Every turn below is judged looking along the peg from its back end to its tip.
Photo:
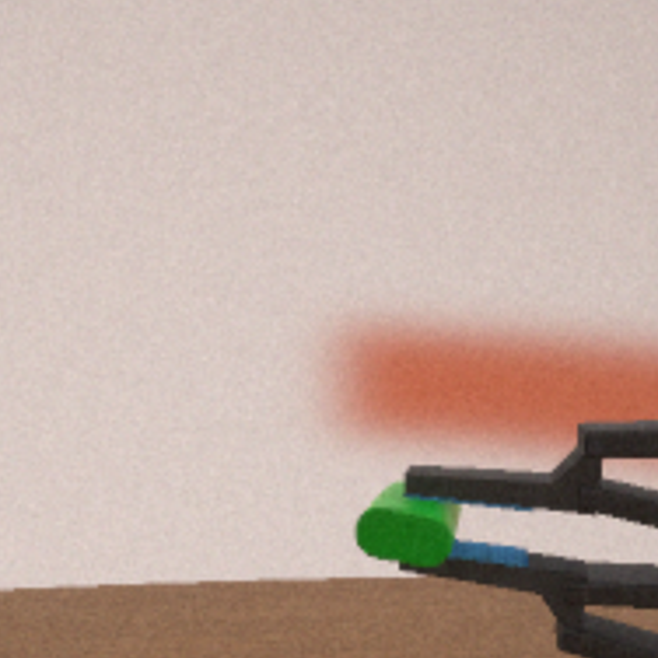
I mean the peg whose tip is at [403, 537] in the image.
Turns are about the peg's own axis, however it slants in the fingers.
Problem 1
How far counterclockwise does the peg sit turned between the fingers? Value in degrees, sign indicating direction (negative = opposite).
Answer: 3

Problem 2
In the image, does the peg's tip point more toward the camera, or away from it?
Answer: Toward

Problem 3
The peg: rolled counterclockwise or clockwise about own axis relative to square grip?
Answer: Counterclockwise
